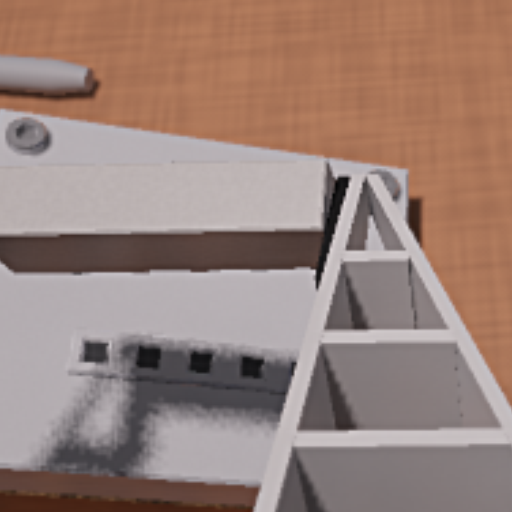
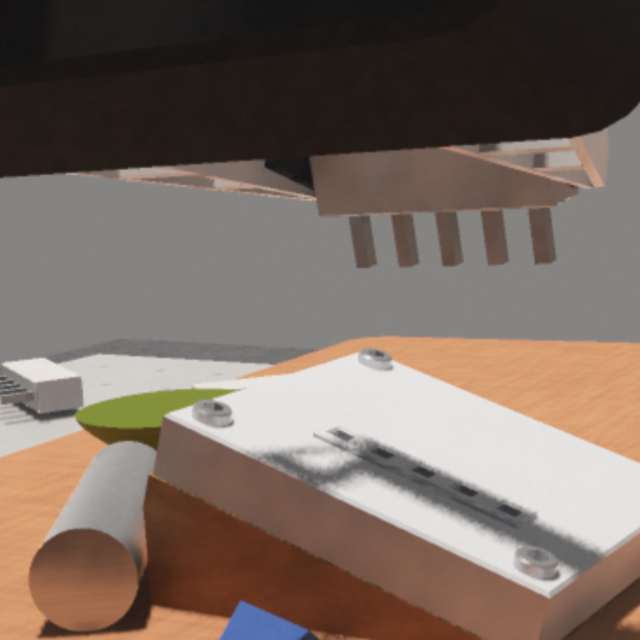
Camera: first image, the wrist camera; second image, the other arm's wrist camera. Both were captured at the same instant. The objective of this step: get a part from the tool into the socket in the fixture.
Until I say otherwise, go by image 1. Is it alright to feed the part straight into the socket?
Not yet. Swing the part's back end 19.2 degrees right and 8.9 degrees farther from the camera, pivoting on its leading end. Move the part 3.2 mm right and 0.6 mm farther from the camera. Then push it straight in.
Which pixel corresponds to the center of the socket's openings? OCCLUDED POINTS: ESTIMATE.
(201, 361)
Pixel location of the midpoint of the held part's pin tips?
(201, 263)
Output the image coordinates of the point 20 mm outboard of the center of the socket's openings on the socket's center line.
(214, 308)
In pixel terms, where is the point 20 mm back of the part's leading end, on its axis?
(155, 203)
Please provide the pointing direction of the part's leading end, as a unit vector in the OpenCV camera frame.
[0.03, 0.45, 0.89]
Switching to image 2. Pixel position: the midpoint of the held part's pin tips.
(453, 264)
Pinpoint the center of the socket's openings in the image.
(423, 469)
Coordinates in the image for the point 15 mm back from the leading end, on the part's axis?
(439, 167)
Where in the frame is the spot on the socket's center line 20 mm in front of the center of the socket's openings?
(451, 354)
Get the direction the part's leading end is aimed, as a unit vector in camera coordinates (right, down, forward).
[0.14, 0.96, 0.26]
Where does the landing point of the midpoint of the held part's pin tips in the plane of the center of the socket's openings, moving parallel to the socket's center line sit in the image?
(406, 462)
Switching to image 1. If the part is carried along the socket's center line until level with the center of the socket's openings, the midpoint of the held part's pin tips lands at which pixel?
(180, 361)
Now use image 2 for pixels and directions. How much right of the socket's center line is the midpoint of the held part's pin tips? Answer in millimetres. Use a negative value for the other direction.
-3.0
